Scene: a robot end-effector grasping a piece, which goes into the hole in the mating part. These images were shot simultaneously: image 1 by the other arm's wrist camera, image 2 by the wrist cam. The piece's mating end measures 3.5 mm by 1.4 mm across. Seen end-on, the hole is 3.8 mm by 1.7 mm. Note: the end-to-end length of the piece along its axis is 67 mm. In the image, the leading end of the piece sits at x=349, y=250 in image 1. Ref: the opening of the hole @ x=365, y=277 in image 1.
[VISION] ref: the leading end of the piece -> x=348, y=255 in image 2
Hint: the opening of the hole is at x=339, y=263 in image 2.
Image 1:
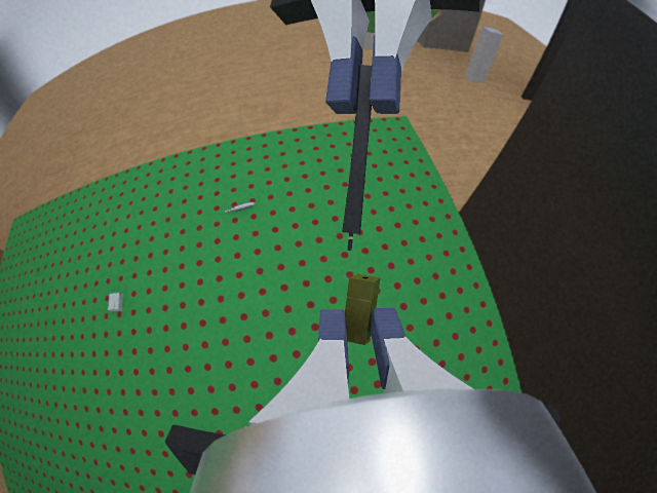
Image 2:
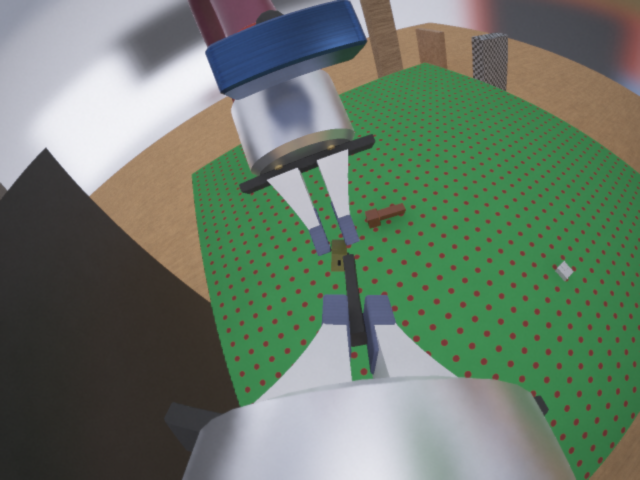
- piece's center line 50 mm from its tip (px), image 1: x=363, y=108
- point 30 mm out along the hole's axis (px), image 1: x=374, y=196
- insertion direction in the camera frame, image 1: [-0.11, 0.99, 0.07]
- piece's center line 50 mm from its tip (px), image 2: x=355, y=310
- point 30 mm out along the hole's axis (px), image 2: x=340, y=290
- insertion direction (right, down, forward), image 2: [0.04, -0.36, 0.93]
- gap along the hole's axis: 10 mm
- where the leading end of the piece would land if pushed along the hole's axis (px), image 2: x=347, y=247
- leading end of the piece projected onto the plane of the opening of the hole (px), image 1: x=345, y=279

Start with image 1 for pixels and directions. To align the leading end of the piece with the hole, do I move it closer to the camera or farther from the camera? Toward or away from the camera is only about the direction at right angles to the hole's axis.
farther

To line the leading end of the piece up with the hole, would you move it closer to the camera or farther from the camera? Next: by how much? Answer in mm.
farther, 8 mm

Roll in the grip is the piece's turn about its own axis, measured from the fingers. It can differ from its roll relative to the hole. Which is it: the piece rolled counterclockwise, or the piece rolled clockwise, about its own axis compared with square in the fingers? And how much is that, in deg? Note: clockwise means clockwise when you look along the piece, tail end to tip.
Unclear from this view: somewhere between 11.0 degrees clockwise and 33.0 degrees counterclockwise. A closer look or another angle would help.

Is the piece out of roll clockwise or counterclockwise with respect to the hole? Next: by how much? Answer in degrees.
Can't tell exactly from this view: probably between 20.0 degrees clockwise and 24.0 degrees counterclockwise. A closer look or another angle would help.

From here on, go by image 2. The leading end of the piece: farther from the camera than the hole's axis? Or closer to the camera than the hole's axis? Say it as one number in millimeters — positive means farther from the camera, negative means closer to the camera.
-9
